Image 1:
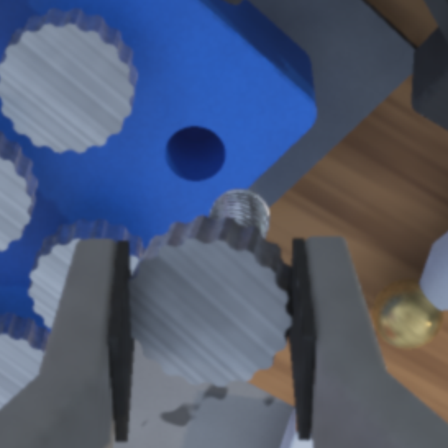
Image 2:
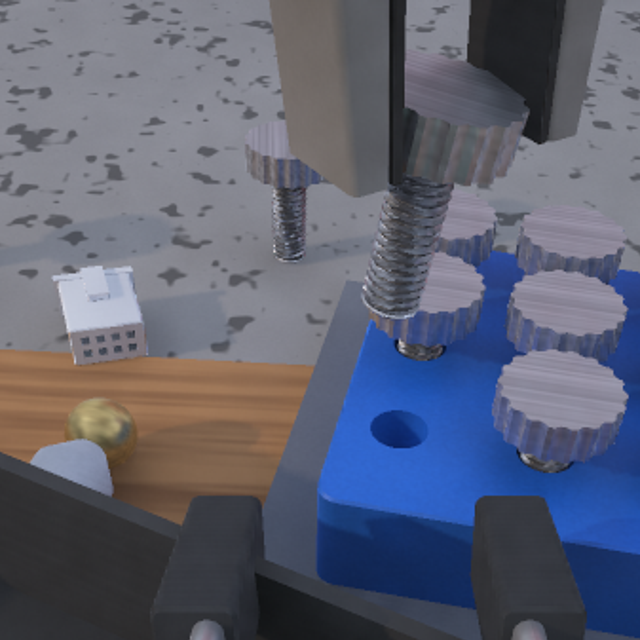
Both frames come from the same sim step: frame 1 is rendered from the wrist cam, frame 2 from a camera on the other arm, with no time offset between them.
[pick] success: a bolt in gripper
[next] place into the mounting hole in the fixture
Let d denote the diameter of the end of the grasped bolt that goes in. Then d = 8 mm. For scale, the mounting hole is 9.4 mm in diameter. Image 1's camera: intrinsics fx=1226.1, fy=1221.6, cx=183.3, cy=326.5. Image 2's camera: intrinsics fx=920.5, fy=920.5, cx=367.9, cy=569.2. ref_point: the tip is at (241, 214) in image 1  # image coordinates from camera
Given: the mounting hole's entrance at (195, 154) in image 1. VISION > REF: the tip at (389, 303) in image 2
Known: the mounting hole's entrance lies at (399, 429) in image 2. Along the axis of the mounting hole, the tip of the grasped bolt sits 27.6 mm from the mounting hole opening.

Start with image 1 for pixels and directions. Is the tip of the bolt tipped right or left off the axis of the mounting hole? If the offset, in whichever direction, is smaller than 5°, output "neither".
right
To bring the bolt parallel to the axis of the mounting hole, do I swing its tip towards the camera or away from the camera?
towards
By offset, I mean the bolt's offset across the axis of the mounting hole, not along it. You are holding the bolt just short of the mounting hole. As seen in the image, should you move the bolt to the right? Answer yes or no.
No
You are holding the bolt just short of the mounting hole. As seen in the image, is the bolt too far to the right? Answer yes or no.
Yes
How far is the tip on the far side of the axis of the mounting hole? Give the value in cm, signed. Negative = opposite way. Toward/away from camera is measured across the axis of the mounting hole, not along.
-0.47
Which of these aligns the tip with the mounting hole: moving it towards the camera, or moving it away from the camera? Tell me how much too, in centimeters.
0.47 cm away
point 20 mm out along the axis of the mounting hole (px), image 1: (190, 216)
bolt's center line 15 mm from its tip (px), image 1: (223, 265)
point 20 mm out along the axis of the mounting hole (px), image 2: (410, 321)
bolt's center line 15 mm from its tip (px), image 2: (417, 196)
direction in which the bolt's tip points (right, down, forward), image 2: [-0.21, 0.65, 0.73]
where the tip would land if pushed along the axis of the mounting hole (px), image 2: (376, 459)
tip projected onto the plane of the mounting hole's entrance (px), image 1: (241, 127)
